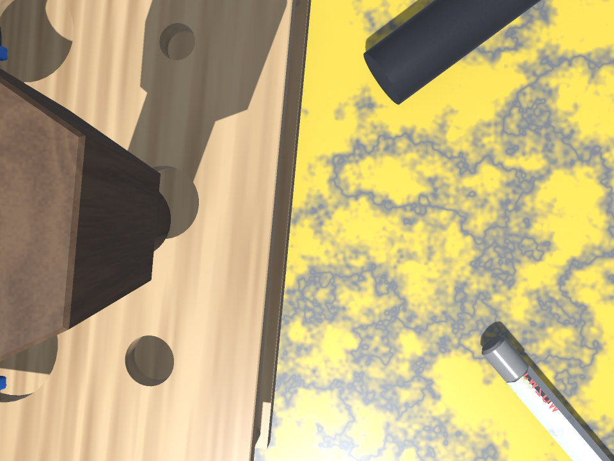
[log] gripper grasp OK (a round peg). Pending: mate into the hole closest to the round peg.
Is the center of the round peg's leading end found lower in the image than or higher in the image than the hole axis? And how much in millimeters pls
5.6 mm lower

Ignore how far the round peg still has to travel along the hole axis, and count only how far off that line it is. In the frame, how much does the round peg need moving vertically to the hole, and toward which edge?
5.6 mm, toward the top edge

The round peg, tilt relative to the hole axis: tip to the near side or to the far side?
Far side

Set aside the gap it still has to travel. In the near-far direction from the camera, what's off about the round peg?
It's too far from the camera.

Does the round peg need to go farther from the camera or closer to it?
Closer to the camera, by 4.1 mm.
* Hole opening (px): (163, 202)
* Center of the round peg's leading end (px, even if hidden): (131, 219)
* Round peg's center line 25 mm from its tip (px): (108, 219)
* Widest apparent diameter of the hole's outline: 73 px
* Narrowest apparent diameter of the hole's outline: 70 px
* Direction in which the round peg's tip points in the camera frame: [-0.10, -0.02, 0.99]
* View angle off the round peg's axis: 12.1°

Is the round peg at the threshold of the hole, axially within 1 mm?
No
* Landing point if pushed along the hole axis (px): (149, 219)
